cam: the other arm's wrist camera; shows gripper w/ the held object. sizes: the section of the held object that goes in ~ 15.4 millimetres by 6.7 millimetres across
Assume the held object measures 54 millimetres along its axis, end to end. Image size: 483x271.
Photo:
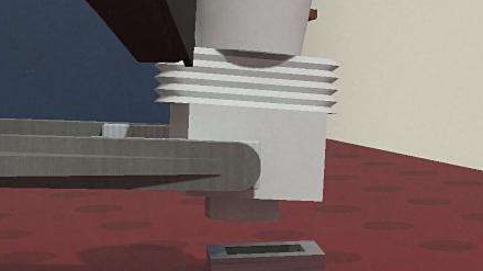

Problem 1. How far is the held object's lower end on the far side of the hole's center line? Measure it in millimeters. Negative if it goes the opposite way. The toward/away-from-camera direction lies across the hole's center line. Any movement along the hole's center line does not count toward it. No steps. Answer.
-1

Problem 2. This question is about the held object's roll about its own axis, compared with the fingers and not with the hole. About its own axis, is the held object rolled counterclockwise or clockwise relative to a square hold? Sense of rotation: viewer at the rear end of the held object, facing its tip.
counterclockwise

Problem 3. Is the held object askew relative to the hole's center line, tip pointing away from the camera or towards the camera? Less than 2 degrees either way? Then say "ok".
towards

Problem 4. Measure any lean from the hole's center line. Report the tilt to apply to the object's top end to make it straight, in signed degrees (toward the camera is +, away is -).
+5°

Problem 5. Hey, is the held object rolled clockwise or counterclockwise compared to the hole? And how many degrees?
counterclockwise, 6 degrees

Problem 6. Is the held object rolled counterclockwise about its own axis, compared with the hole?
yes

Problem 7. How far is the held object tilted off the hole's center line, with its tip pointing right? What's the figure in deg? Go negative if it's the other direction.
-4

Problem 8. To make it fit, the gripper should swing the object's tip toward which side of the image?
Right
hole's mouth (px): (264, 249)
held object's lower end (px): (241, 219)
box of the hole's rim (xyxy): [224, 244, 305, 254]
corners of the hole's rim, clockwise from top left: (224, 247), (300, 244), (305, 251), (227, 254)
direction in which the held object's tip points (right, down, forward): [-0.06, 0.99, 0.12]

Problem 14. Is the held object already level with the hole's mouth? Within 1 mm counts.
no
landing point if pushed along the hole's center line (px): (241, 250)
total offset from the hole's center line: 5 mm
